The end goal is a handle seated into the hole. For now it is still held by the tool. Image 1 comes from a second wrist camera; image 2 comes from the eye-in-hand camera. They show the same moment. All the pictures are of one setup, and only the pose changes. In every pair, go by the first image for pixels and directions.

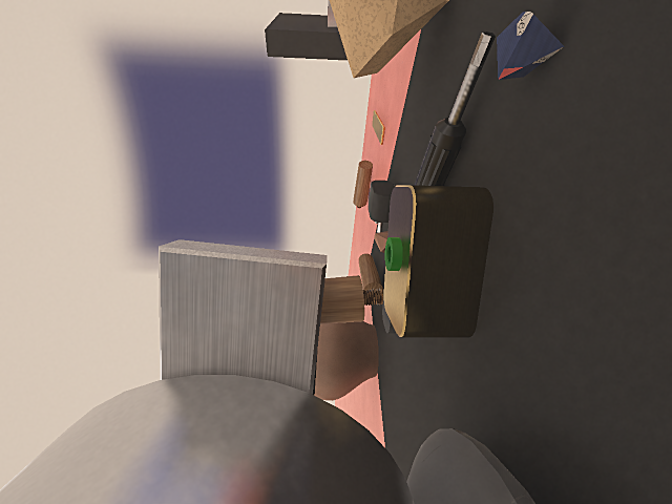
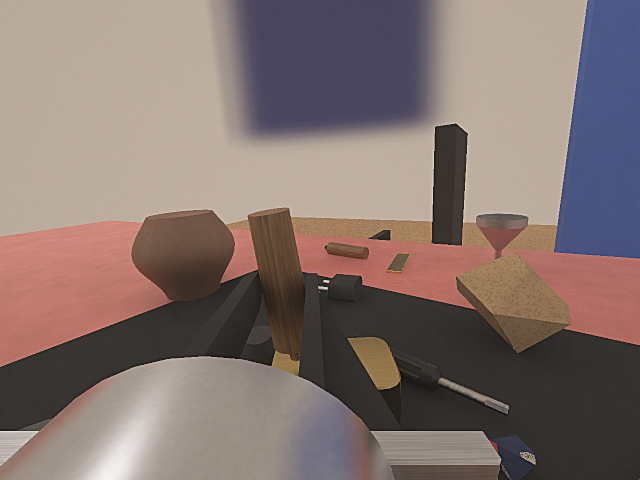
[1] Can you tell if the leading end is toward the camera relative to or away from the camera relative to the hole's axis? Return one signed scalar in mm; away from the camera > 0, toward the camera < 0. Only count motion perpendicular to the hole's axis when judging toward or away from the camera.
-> 6.5
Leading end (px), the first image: (381, 296)
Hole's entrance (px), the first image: (388, 254)
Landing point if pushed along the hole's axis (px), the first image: (385, 296)
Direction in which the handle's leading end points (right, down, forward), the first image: [1.00, -0.07, 0.05]

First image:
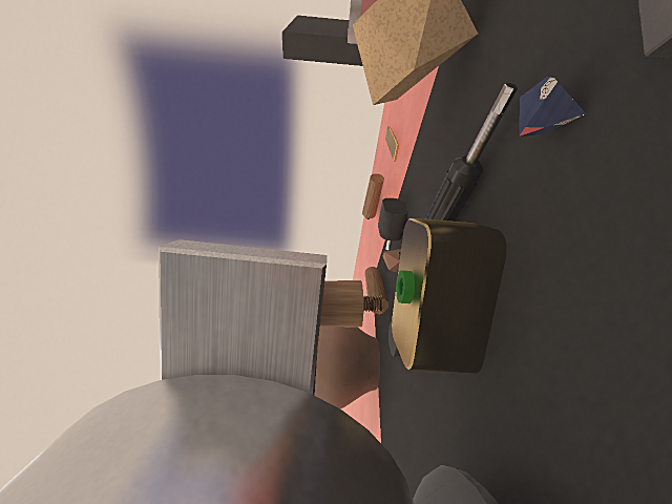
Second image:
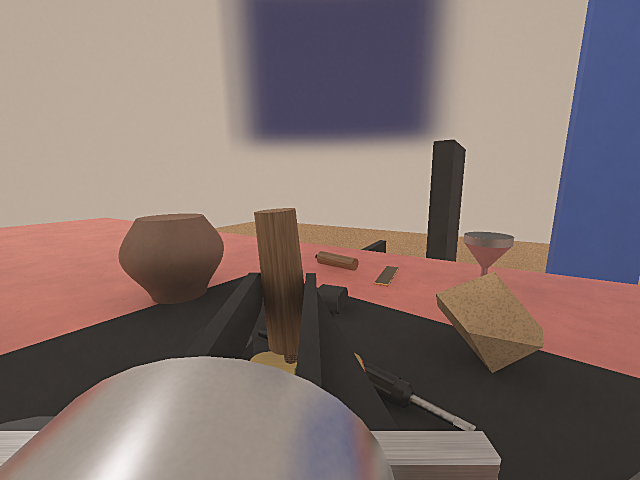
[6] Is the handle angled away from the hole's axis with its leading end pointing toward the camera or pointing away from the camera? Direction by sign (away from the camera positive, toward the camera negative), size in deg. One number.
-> -1.4
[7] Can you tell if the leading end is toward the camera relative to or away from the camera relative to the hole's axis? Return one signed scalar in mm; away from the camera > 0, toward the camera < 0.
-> 1.7
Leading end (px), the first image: (382, 303)
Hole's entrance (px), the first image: (400, 286)
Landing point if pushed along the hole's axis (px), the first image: (398, 304)
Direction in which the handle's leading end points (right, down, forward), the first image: [1.00, 0.01, 0.02]
